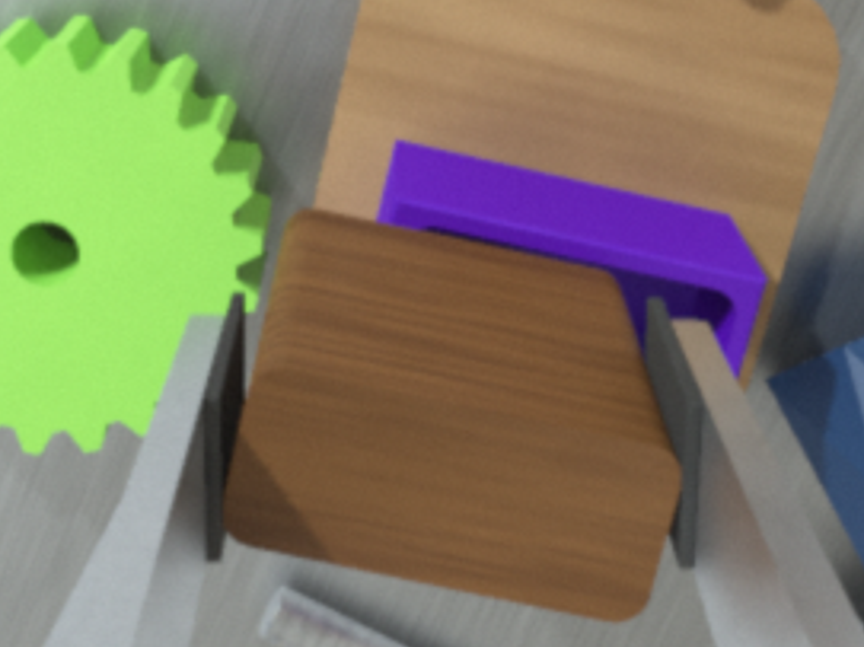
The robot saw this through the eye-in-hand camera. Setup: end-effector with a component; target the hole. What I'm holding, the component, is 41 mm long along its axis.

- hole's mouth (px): (558, 328)
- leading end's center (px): (441, 310)
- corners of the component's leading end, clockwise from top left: (290, 202), (626, 275), (590, 415), (258, 344)
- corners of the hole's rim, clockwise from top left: (410, 220), (742, 295), (702, 434), (375, 362)
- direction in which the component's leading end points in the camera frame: [0.00, -0.19, 0.98]
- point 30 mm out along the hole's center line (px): (588, 458)
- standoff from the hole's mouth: 2.6 mm
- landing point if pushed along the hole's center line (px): (441, 301)
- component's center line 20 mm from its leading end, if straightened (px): (446, 390)
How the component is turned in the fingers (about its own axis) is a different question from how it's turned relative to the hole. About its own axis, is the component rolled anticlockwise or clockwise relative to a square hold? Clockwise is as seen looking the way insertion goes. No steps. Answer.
clockwise
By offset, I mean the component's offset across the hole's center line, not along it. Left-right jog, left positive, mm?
-11.9 mm
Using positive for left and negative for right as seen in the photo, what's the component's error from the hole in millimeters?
+11.9 mm
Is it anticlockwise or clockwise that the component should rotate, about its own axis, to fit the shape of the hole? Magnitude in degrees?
0°
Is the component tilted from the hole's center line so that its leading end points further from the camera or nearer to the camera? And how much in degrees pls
0°
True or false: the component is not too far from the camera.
True
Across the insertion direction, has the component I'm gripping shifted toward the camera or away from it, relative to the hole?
It has shifted toward the camera.
